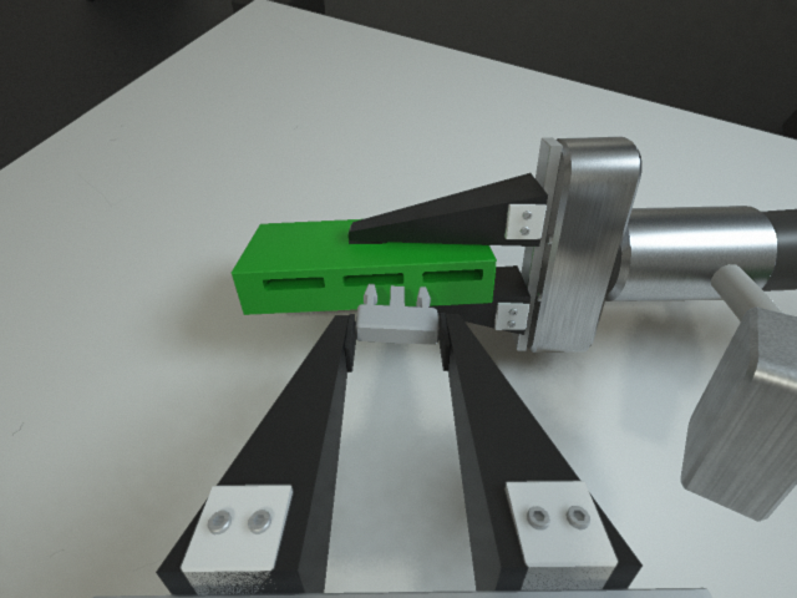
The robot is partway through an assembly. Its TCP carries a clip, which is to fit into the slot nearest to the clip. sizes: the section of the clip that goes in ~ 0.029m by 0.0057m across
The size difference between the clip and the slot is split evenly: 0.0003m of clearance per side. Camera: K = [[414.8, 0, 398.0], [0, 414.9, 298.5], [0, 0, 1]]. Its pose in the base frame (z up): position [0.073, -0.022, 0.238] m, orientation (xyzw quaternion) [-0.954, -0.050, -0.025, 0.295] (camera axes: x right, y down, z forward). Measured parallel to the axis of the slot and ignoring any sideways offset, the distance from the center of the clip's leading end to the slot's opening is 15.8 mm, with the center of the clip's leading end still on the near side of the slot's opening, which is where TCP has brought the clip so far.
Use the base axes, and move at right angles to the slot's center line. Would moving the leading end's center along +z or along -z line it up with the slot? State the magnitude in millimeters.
-z, 4 mm
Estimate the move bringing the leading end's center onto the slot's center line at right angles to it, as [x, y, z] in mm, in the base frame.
[-10.5, -2.5, -3.8]
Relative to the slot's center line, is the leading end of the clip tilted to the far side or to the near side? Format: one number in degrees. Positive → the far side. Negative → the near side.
0
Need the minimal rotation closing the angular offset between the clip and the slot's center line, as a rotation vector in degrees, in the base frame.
[0, 1, 1]
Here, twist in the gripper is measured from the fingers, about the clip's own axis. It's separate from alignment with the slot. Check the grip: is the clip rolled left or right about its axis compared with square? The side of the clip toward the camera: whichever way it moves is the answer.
right
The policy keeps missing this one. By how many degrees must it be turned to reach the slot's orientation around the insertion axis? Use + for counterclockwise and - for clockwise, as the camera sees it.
6°
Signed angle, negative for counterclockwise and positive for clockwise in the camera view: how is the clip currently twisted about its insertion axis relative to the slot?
6°
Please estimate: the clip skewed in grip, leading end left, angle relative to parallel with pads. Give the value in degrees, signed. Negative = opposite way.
0
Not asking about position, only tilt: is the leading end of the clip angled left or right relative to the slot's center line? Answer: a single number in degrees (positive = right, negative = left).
2
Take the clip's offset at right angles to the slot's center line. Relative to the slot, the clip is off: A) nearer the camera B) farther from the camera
A
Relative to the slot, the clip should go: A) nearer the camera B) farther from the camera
B
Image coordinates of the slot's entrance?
x=373, y=279
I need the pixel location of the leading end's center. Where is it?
x=396, y=291
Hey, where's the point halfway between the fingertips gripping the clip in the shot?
x=397, y=325
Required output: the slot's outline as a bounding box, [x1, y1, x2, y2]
[342, 272, 404, 286]
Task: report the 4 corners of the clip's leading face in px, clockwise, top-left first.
x=368, y=284, x=426, y=287, x=424, y=297, x=367, y=294
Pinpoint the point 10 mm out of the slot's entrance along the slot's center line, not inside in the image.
x=373, y=291
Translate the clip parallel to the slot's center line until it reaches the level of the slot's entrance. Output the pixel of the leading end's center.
x=395, y=273
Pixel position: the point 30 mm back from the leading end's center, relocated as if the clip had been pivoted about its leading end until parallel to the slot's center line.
x=399, y=332
